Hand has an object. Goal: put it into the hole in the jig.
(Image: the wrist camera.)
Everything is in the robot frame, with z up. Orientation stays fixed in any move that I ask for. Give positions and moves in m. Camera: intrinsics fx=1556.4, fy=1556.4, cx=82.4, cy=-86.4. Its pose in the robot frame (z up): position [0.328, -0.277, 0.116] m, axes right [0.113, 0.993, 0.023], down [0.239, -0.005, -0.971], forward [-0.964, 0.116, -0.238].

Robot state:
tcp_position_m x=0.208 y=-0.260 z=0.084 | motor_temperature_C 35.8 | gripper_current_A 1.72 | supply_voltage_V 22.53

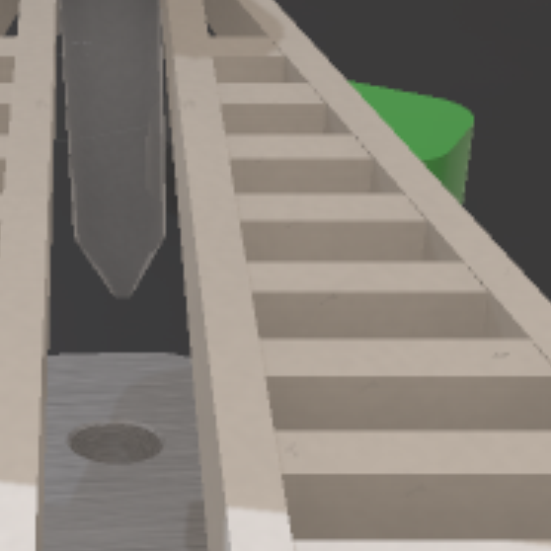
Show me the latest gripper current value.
1.72 A
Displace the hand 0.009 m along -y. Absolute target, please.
x=0.208 y=-0.269 z=0.084
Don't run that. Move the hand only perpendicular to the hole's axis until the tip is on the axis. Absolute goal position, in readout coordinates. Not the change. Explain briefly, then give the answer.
Now at x=0.208 y=-0.260 z=0.084
Move by x=-0.004 y=0.000 z=-0.001
x: 0.208 - 0.004 = 0.204
y: -0.260 + 0.000 = -0.260
z: 0.084 - 0.001 = 0.083
=> x=0.204 y=-0.260 z=0.083
